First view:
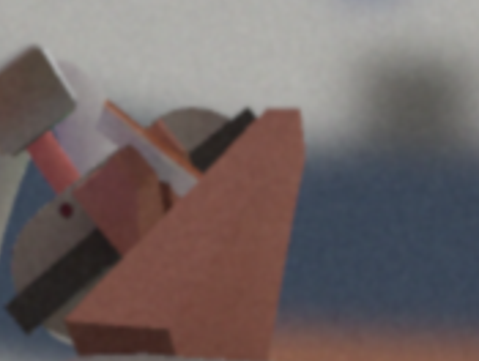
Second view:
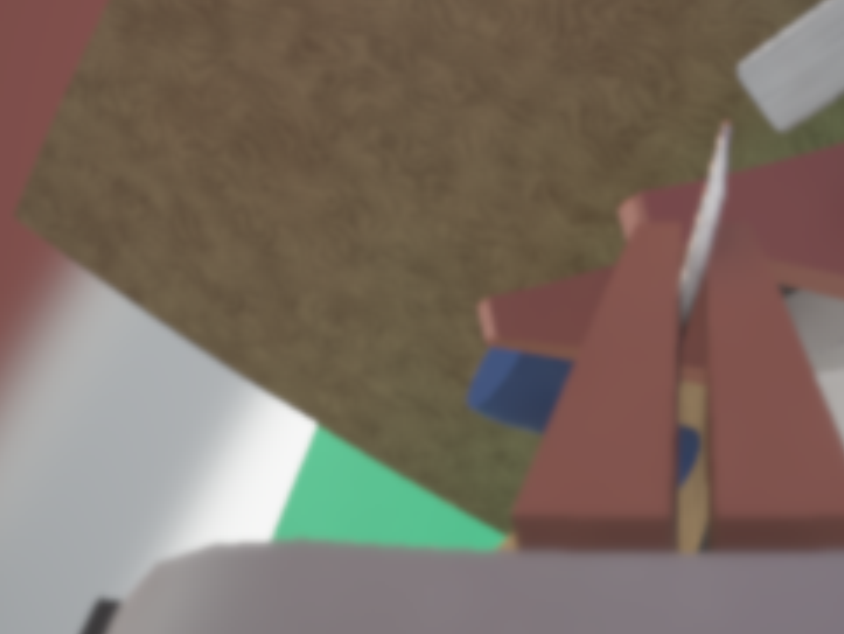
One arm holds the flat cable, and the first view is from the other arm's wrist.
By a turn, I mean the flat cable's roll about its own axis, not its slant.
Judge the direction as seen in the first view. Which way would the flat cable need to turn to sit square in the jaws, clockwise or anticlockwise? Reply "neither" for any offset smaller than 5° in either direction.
clockwise
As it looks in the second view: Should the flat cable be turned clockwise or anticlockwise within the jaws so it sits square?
anticlockwise
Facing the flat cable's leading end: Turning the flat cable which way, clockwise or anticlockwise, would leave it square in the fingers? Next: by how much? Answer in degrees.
clockwise, 14°
